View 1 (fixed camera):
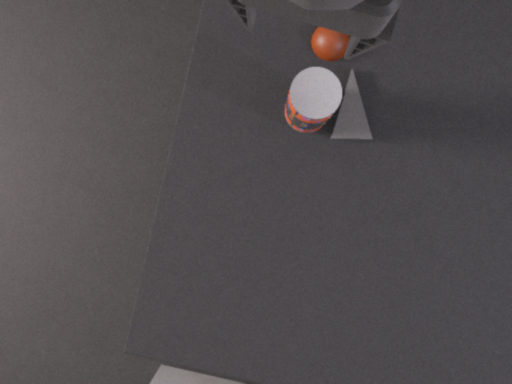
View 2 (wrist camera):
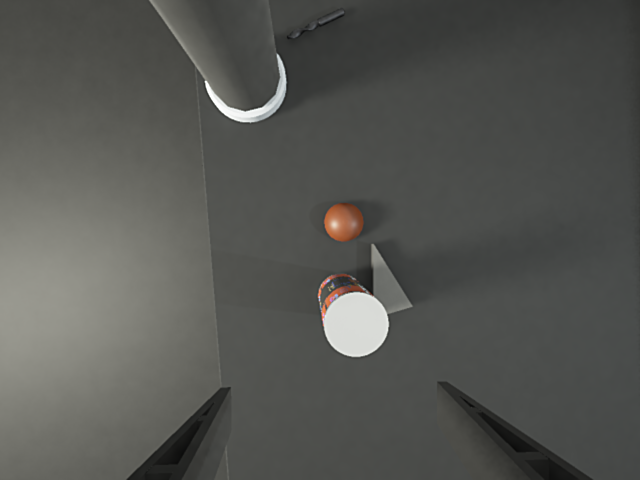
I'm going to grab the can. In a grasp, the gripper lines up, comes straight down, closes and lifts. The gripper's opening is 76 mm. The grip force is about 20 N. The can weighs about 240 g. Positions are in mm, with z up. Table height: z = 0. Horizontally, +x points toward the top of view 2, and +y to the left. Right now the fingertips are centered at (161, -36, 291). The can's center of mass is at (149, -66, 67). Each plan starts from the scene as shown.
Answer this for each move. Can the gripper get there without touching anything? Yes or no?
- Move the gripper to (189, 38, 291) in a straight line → Yes
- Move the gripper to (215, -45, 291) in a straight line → Yes
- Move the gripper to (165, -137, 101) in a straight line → No
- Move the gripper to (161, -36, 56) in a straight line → No
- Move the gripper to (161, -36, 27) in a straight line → No
